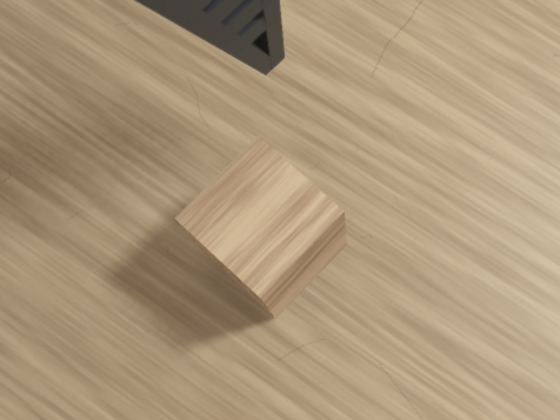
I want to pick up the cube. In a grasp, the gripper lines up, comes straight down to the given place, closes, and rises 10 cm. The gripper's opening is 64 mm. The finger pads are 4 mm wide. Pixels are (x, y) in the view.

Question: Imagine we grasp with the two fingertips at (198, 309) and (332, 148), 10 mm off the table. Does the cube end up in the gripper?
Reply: Yes.
